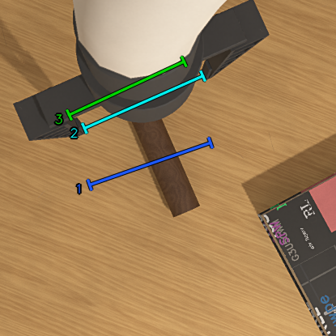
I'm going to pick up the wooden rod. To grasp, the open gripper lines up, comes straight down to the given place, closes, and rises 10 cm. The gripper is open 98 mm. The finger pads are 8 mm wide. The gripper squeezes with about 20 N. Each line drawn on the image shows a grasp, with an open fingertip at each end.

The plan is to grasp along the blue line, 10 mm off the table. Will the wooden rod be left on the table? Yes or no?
No
